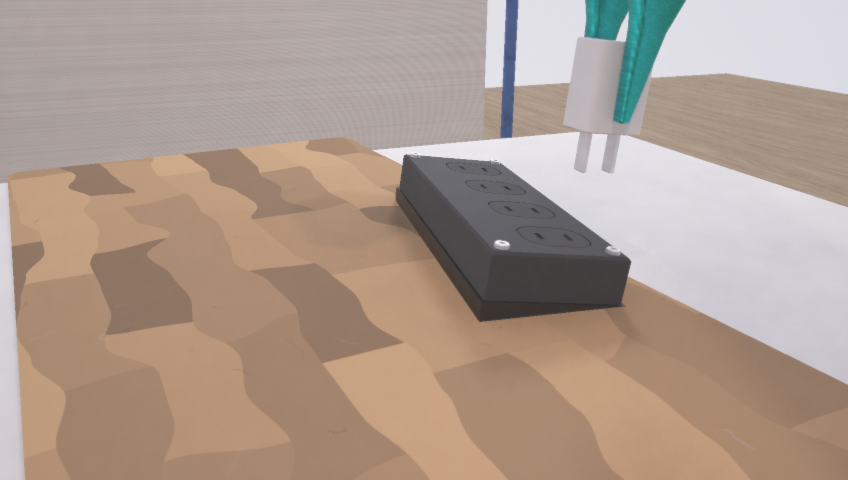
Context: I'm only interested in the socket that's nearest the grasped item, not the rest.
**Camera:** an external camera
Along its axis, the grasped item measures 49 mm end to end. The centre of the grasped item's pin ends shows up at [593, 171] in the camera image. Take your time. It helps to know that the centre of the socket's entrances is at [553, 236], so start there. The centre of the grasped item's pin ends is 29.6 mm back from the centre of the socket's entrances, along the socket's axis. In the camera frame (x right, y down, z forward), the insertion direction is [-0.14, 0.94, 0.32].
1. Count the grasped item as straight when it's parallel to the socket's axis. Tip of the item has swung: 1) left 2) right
2

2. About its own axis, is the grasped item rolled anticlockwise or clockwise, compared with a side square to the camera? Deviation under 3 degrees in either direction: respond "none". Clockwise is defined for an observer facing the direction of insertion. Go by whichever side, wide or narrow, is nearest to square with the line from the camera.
Anticlockwise

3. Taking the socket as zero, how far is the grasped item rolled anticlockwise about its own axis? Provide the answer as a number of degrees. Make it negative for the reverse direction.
+7.1

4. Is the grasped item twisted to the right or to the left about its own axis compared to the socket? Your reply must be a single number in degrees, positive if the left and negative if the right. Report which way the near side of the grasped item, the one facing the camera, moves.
-7.1
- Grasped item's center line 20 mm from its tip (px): [602, 119]
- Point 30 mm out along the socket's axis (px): [568, 164]
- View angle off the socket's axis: 73.5 degrees
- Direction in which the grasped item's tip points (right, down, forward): [-0.11, 0.95, 0.29]
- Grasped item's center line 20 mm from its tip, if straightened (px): [604, 120]
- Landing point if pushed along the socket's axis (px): [577, 243]
